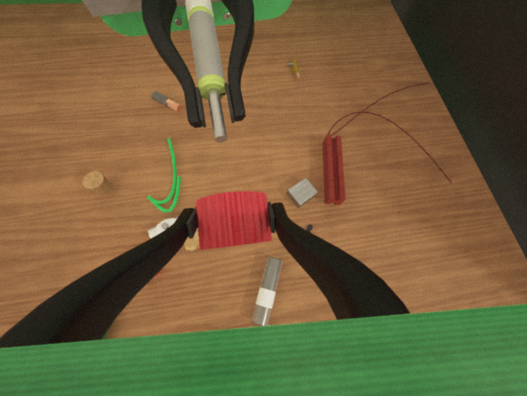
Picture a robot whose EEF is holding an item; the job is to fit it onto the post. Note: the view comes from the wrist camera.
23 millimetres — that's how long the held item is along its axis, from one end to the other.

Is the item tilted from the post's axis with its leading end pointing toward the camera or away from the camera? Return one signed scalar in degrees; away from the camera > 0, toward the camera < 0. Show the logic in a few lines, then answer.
If it were straight, the item would be seen about 76° from end-on
It's seen about 80° from end-on
Its back end leans 80 - 76 = 4° away from the camera, so its leading end points toward the camera
Answer: -4
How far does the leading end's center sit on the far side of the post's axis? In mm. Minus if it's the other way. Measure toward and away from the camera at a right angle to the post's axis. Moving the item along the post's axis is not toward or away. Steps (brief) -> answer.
Leading end at [231, 198], post at [221, 139]
Gap along the axis ≈ 30.4 mm
Pushed straight on, it lands at [222, 143]
Its miss has a component of 4.1 px away from the camera
Scale that way ≈ 0.94 px/mm
Offset = 4.1 / 0.94 = 4.4 mm
Answer: +4.4
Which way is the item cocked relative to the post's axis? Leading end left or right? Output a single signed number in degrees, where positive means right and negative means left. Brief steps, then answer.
Leading end at [231, 198]
20 mm back along its center line: [236, 239]
If it were straight, that would be at [238, 239]
The difference has a component of 2.7 px left
At about 2.11 px/mm, that's 2.7 / 2.11 = 1.3 mm
Its back end leans asin(1.3 / 20) = 4° that way, so its leading end points right
Answer: +4
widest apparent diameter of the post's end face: 13 px
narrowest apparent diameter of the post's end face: 6 px
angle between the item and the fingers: 60°
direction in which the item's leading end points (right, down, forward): [-0.12, -0.98, 0.17]
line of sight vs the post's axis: 62°
